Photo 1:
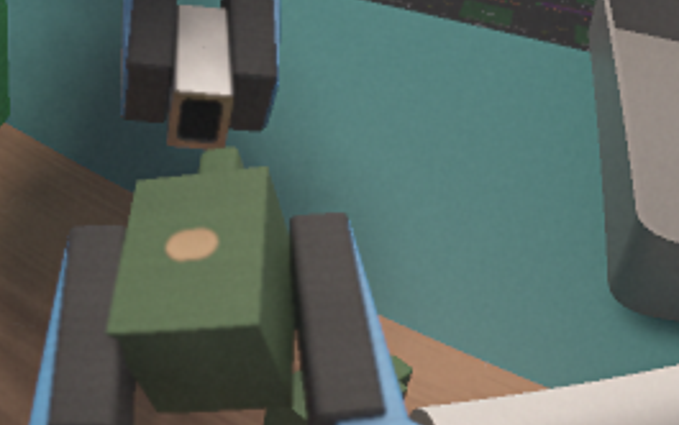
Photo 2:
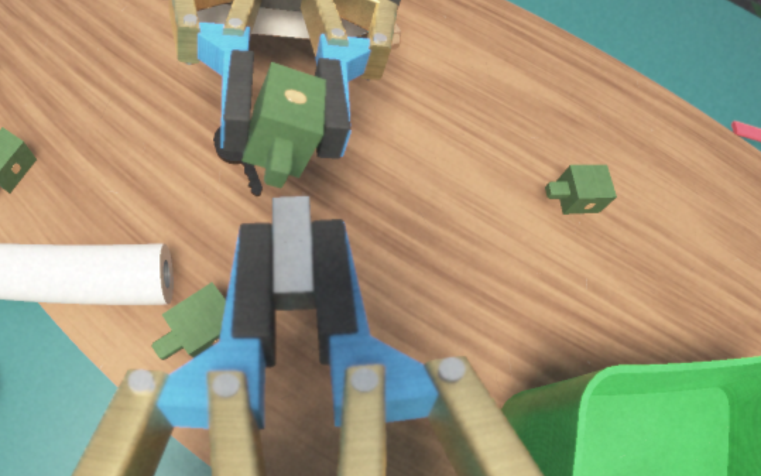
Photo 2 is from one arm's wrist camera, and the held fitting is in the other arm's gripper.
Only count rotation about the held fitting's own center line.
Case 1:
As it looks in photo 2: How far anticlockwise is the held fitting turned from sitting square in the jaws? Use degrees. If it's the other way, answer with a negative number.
-11
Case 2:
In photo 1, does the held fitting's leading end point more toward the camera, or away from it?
away
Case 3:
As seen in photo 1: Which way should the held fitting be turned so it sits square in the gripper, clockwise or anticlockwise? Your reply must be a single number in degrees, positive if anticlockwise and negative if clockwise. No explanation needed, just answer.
-11
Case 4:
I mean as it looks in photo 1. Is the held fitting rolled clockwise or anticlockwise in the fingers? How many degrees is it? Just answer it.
anticlockwise, 11°
